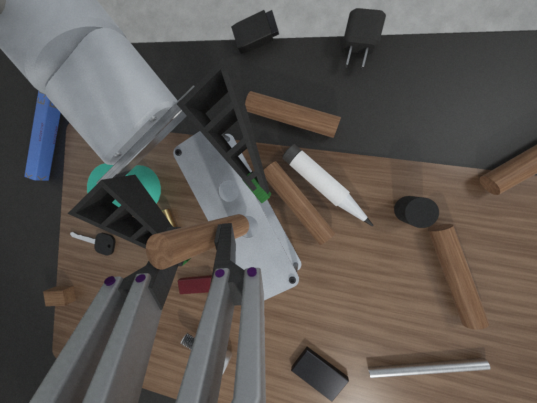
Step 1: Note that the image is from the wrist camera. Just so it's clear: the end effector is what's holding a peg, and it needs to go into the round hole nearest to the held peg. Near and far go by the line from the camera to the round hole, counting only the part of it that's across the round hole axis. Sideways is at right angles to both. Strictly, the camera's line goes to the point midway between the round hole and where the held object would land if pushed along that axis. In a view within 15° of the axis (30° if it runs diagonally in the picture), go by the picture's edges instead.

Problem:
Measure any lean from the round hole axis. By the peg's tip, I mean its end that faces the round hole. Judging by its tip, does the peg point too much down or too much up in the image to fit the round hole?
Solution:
down
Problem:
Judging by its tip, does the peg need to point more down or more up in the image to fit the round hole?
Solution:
up
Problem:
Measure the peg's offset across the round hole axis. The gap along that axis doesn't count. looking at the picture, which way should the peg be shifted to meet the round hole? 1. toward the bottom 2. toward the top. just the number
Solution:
1
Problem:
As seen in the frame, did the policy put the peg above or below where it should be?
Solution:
Above
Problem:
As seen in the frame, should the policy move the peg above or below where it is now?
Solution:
Below
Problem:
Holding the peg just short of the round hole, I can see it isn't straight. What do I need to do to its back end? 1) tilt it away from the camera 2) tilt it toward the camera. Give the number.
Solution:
2
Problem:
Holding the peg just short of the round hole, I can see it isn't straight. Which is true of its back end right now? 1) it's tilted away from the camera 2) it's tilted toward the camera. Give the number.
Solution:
1
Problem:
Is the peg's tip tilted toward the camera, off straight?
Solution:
Yes.
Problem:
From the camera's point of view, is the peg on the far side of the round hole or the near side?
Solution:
The far side
